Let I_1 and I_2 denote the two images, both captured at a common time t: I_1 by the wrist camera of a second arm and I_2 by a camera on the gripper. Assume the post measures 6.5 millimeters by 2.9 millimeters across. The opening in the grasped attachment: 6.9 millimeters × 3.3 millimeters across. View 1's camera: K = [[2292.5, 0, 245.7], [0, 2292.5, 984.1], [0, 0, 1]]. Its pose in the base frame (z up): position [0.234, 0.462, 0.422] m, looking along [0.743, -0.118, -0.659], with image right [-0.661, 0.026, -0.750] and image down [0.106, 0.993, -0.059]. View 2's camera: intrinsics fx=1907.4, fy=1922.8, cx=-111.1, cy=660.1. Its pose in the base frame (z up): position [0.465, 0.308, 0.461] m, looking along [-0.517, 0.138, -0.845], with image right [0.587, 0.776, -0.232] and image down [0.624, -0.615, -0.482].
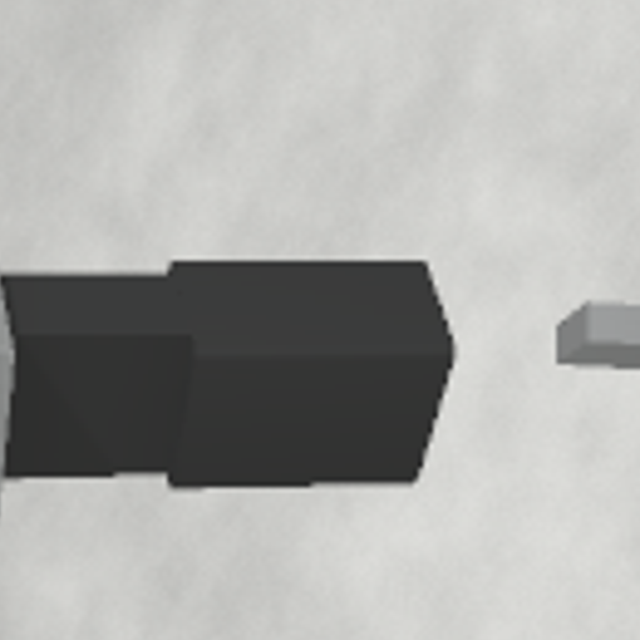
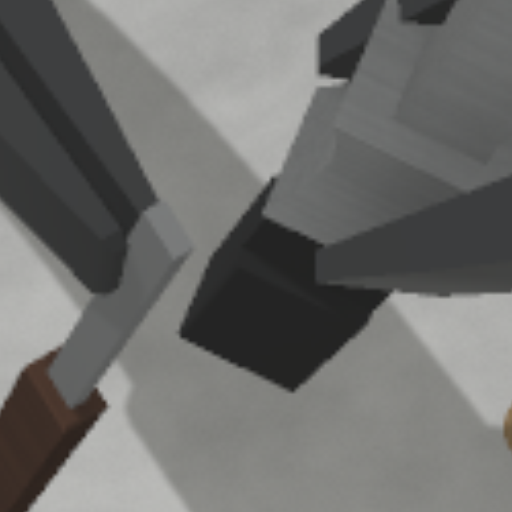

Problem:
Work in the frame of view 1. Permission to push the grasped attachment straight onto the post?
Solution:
No. Tilt the grasped attachment's tail end 4° up in the image and 2° away from the camera, pivoting on its leading end. Turn it 34° clockwise, as seen from its tail end. Move the grasped attachment 4 mm up in the image and 14 mm toward the camera. Then push it straight on.
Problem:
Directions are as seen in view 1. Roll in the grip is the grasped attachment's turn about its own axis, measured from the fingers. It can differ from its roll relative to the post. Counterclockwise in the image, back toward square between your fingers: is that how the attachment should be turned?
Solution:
Yes
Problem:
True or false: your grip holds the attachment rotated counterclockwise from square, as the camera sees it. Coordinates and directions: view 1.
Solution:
False
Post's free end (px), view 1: [571, 333]
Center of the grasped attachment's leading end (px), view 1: [421, 373]
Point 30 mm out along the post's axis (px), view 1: [178, 307]
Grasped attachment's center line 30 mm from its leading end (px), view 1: [54, 377]
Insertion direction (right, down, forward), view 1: [0.98, 0.00, 0.22]
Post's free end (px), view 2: [169, 229]
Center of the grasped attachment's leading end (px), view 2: [253, 323]
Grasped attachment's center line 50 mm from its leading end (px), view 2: [442, 116]
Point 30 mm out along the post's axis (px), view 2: [238, 124]
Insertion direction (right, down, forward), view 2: [-0.08, 0.12, 0.99]
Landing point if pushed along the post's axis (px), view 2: [236, 341]
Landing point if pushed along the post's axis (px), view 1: [506, 378]
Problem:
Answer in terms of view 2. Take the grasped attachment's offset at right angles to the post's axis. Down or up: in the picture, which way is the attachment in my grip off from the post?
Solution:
down
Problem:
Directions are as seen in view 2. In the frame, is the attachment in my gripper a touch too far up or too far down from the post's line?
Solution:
down
